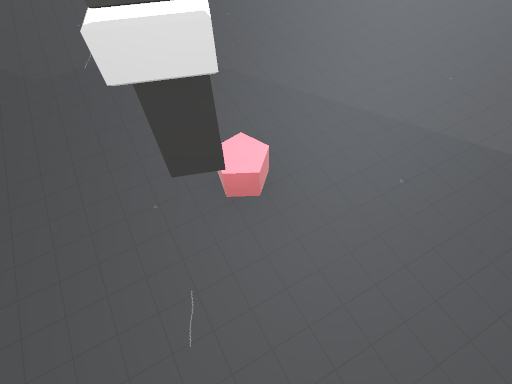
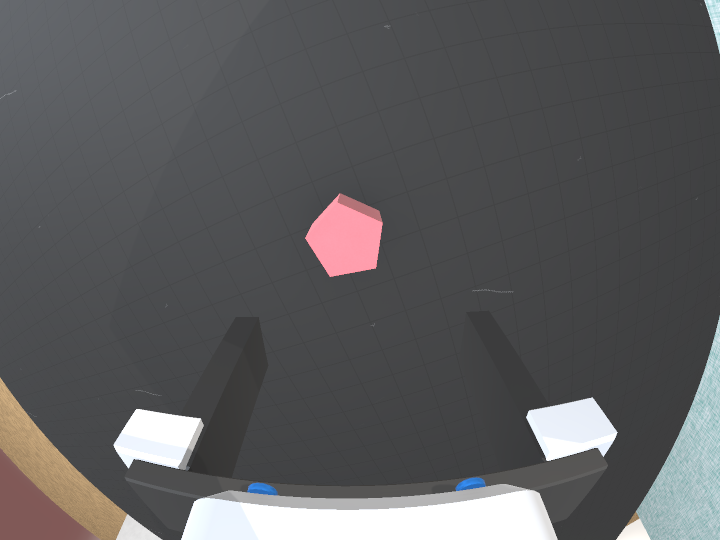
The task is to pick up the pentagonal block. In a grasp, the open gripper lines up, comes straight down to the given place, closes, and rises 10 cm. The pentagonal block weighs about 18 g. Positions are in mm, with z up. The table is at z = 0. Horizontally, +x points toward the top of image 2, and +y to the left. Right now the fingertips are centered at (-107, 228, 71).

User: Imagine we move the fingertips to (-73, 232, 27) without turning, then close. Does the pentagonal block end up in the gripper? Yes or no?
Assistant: No

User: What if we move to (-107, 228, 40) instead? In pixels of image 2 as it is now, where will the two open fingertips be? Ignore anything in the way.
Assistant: (281, 300) and (442, 296)

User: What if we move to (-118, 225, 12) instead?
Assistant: (300, 293) and (434, 290)

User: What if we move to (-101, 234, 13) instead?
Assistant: (280, 264) and (420, 260)

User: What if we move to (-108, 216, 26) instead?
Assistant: (312, 287) and (459, 283)

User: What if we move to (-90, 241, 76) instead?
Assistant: (217, 304) and (433, 300)

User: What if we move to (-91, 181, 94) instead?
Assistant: (409, 340) and (613, 322)

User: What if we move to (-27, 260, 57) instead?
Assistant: (173, 114) and (374, 92)
